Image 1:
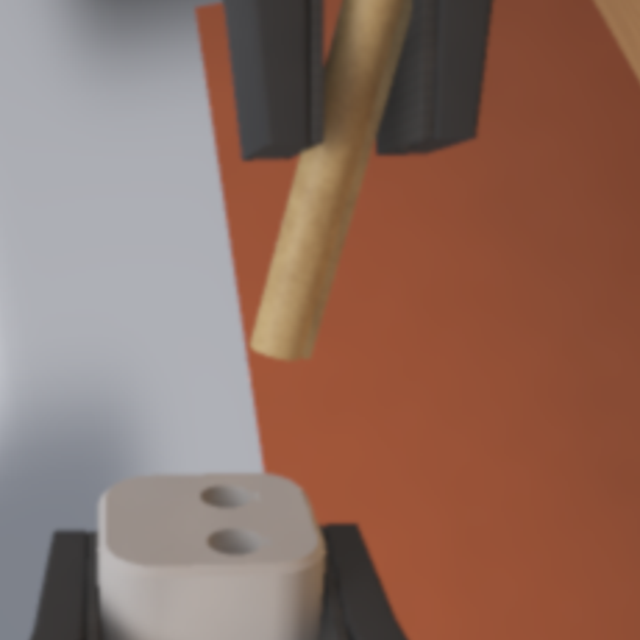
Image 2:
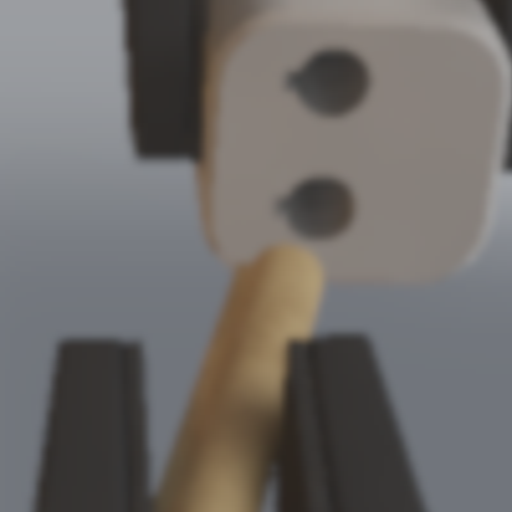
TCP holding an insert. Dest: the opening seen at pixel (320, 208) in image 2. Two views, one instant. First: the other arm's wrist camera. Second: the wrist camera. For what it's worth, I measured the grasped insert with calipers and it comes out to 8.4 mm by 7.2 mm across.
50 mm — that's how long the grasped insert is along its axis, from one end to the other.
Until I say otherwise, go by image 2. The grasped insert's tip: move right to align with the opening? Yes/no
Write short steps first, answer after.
Tip at (286, 278), opening at (320, 208)
Gap along the axis ≈ 23.8 mm
Pushed straight in, it lands at (264, 178)
Its miss has a component of 46.8 px left
Scale that way ≈ 9.43 px/mm
Offset = 46.8 / 9.43 = 5.0 mm
Final answer: Yes
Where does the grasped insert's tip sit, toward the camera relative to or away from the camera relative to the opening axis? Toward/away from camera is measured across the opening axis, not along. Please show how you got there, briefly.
Image 2: tip at (286, 278), opening at (320, 208)
Image 1: tip at (275, 350), opening at (225, 496)
Let g be the gap along the axis, d the offset away from image 2's camera, and s the offset to the right in image 2
s ≈ -5.0 mm
In image 2 it looks 5.6 mm out along the axis: 0.43 g + 0.9 d + 0.02 s = 5.6
In image 1 it looks 20.2 mm out along the axis: 0.9 g + 0.4 d - 0.17 s = 20.2
Solving: g = 23.7 mm, d = -5.0 mm
Final answer: Toward
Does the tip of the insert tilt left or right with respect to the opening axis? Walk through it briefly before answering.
Tip at (286, 278)
30 mm back along its center line: (237, 438)
If it were straight, that would be at (320, 439)
The difference has a component of 80.9 px left
At about 12.09 px/mm, that's 80.9 / 12.09 = 6.7 mm
Its tail end leans asin(6.7 / 30) = 13° that way, so its tip points right
Final answer: Right
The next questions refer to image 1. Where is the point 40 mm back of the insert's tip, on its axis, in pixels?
(361, 41)
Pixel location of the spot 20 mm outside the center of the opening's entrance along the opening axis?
(228, 370)
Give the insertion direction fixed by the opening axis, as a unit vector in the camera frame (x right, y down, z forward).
[0.02, 0.89, 0.46]
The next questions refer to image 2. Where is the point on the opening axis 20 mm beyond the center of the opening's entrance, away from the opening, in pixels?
(342, 293)
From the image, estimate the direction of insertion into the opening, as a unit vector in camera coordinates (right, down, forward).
[-0.02, -0.48, 0.88]
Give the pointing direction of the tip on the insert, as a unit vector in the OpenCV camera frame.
[0.21, -0.47, 0.85]
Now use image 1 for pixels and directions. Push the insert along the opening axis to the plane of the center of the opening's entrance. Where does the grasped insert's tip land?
(269, 505)
